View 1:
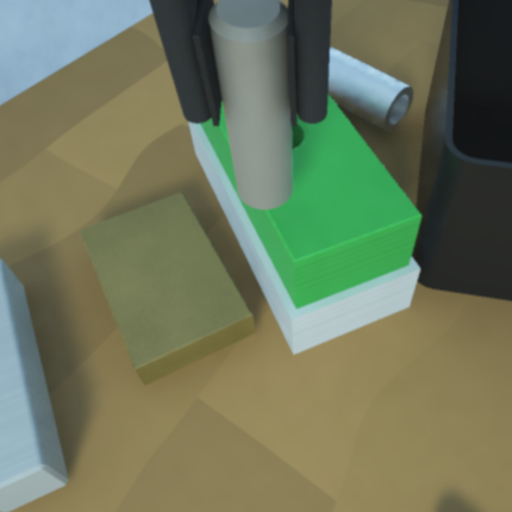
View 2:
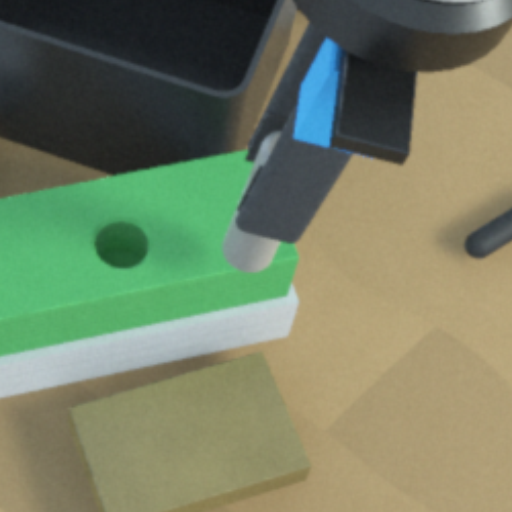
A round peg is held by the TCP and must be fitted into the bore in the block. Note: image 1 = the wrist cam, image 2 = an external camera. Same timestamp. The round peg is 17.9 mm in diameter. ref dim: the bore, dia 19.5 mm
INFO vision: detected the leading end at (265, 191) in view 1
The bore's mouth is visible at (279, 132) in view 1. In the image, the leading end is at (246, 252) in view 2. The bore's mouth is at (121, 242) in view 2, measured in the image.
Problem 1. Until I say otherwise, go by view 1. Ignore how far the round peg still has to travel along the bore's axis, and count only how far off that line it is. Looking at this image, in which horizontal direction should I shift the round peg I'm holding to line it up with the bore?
To the right.
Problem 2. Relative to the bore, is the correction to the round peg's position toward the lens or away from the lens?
Away from the lens
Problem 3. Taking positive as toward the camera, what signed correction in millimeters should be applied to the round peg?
-43.1 mm
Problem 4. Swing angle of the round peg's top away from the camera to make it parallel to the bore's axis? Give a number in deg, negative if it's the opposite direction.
5
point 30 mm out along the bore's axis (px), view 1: (275, 62)
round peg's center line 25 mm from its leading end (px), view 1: (260, 135)
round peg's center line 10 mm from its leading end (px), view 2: (252, 238)
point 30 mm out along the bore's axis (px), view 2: (125, 198)
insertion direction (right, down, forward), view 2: [-0.01, 0.49, 0.87]
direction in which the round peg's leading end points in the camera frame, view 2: [-0.10, 0.48, 0.87]
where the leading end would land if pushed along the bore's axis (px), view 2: (242, 269)
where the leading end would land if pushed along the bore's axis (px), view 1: (268, 216)
